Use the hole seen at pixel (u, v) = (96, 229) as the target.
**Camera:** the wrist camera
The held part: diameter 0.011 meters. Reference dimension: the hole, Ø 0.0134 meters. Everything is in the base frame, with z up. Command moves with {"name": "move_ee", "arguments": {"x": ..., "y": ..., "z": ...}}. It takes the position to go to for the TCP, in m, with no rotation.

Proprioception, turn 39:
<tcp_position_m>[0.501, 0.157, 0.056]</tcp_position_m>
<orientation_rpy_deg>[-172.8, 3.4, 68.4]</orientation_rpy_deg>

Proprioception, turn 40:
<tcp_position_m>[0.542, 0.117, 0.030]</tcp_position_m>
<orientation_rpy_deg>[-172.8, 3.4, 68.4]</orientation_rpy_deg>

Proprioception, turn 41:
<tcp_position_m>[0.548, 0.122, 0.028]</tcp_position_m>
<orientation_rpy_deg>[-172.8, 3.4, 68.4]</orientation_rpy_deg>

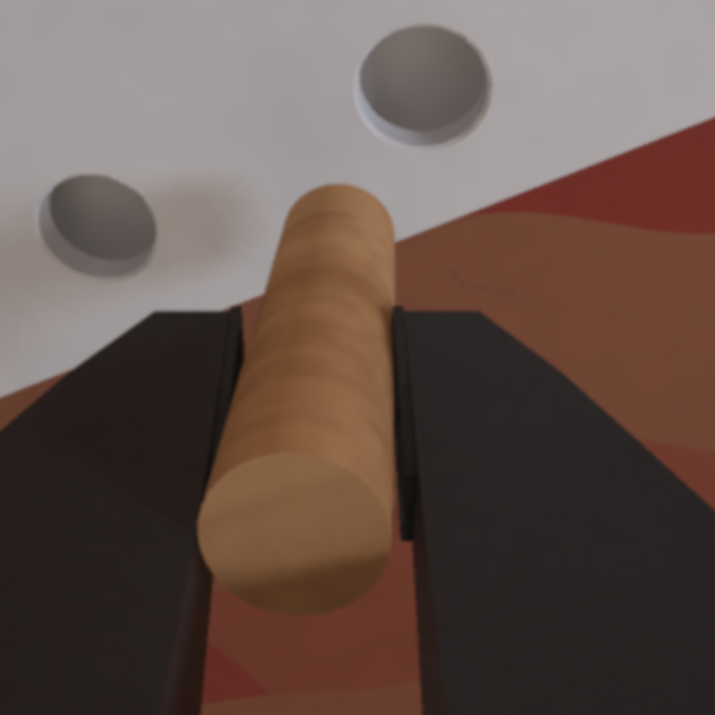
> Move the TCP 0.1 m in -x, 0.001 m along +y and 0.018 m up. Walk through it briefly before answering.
Now at [0.548, 0.122, 0.028]
Move by [-0.100, 0.001, 0.018]
x: 0.548 - 0.100 = 0.448
y: 0.122 + 0.001 = 0.123
z: 0.028 + 0.018 = 0.046
Answer: {"name": "move_ee", "arguments": {"x": 0.448, "y": 0.123, "z": 0.046}}
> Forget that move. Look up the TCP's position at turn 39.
[0.501, 0.157, 0.056]
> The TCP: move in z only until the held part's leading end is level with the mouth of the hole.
{"name": "move_ee", "arguments": {"x": 0.548, "y": 0.122, "z": 0.018}}
